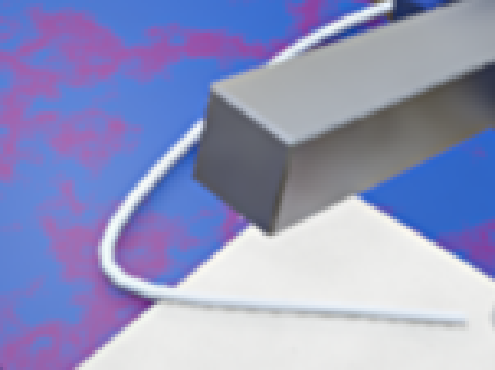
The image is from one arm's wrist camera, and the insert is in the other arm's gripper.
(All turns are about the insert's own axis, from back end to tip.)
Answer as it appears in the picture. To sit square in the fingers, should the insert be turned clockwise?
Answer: No
